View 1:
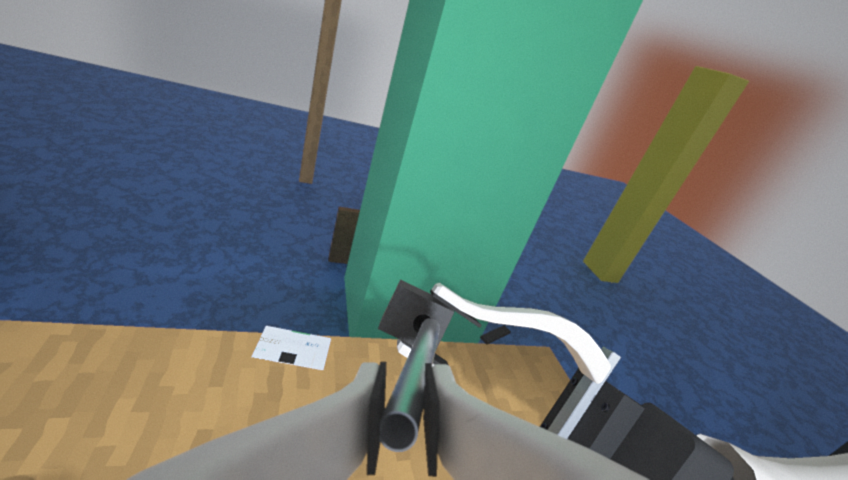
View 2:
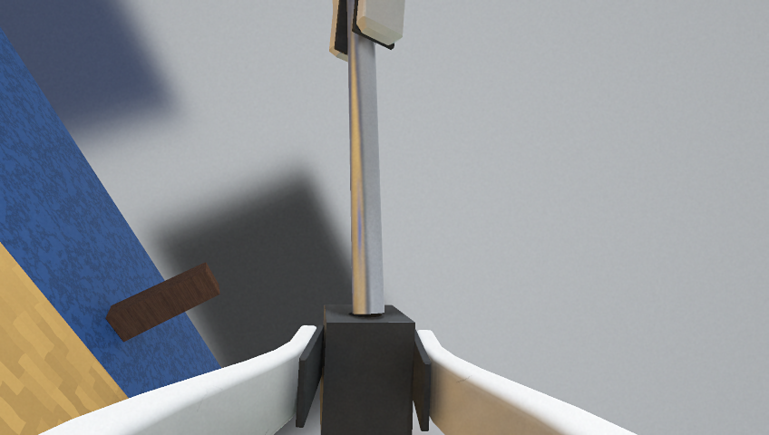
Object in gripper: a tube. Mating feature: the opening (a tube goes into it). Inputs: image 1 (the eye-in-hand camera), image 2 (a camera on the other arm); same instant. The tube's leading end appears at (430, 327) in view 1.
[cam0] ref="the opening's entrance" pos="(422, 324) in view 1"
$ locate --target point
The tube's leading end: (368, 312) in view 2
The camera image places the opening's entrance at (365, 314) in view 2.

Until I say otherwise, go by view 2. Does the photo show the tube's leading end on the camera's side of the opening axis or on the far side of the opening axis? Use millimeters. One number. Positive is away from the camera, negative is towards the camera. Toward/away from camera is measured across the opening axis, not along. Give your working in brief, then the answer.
View 2: tip at (368, 312), opening at (365, 314)
View 1: tip at (430, 327), opening at (422, 324)
Let g be the gap along the axis, d the offset away from view 2's camera, and s the offset to the right in view 2
s ≈ 1.0 mm
In view 2 it looks 0.5 mm out along the axis: 0.99 g + 0.17 d = 0.5
In view 1 it looks 3.8 mm across the axis (right is positive): -0.74 d + 0.67 s = 3.8
Solving: g = 1.2 mm, d = -4.2 mm
Final answer: -4.2
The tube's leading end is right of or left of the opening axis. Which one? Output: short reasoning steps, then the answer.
Tip at (368, 312), opening at (365, 314)
Gap along the axis ≈ 1.2 mm
Pushed straight in, it lands at (368, 316)
Its miss has a component of 3.3 px right
Scale that way ≈ 3.19 px/mm
Offset = 3.3 / 3.19 = 1.0 mm
Final answer: Right
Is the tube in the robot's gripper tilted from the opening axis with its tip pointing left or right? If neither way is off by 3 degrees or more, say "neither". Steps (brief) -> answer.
Tip at (368, 312)
50 mm back along its center line: (364, 158)
If it were straight, that would be at (374, 153)
The difference has a component of 10.2 px left
At about 3.05 px/mm, that's 10.2 / 3.05 = 3.3 mm
Its rear end leans asin(3.3 / 50) = 4° that way, so its tip points right
Final answer: Right
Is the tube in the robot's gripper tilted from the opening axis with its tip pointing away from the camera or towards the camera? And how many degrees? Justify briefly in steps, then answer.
Tip at (368, 312)
50 mm back along its center line: (364, 158)
If it were straight, that would be at (374, 153)
The difference has a component of 4.0 px away from the camera
At about 0.79 px/mm, that's 4.0 / 0.79 = 5.1 mm
Its rear end leans asin(5.1 / 50) = 6° that way, so its tip points towards the camera
Final answer: Towards, 6 degrees
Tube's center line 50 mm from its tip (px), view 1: (422, 354)
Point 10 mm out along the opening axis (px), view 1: (423, 328)
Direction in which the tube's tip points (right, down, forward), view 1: [0.09, 0.00, 1.00]
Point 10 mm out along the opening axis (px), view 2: (366, 282)
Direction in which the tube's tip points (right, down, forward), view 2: [0.03, 0.98, -0.19]
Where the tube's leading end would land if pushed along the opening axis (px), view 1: (430, 327)
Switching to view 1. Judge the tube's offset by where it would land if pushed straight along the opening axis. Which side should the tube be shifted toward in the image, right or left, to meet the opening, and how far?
Left, 4.0 mm
